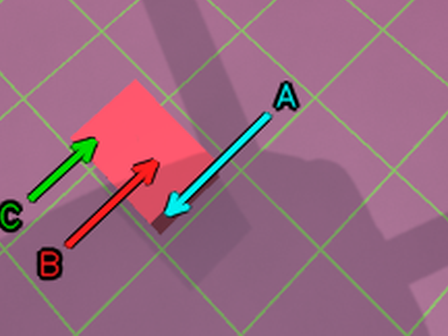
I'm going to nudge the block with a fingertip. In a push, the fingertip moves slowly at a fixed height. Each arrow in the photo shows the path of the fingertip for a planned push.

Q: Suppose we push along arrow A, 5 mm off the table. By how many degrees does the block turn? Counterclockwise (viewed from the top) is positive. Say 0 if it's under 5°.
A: -72
